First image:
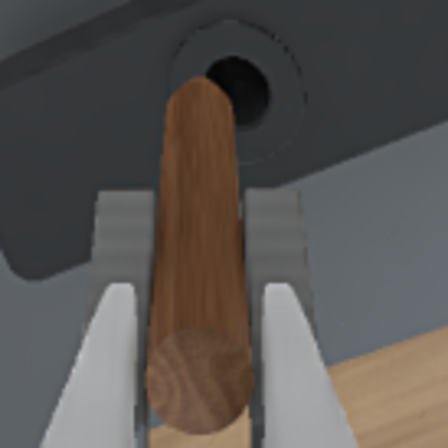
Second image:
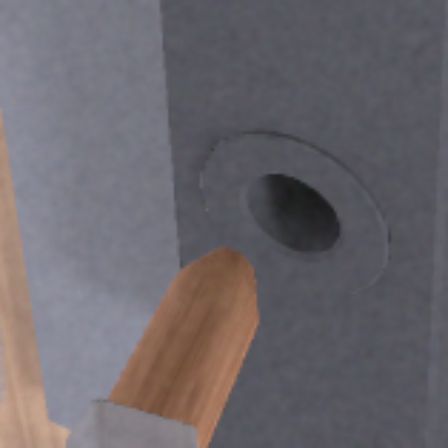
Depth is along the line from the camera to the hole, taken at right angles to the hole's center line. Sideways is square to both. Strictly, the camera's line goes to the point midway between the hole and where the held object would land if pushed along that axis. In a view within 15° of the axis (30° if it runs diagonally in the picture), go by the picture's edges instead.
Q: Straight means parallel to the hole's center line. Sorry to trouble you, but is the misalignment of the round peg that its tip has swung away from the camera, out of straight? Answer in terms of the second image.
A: Yes

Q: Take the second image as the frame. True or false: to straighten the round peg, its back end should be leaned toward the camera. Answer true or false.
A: false

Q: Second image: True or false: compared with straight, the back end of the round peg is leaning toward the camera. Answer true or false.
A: true

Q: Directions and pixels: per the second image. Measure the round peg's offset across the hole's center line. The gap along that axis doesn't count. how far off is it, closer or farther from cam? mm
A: farther, 5 mm

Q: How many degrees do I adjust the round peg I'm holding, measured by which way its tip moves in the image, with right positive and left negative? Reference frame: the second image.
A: 2°

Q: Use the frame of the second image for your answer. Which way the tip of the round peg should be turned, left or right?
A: It should be turned to the right.

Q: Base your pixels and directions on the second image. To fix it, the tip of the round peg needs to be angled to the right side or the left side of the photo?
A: It needs to be angled to the right side.

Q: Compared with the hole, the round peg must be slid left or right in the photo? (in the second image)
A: Right

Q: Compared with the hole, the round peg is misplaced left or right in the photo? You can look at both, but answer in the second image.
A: Left
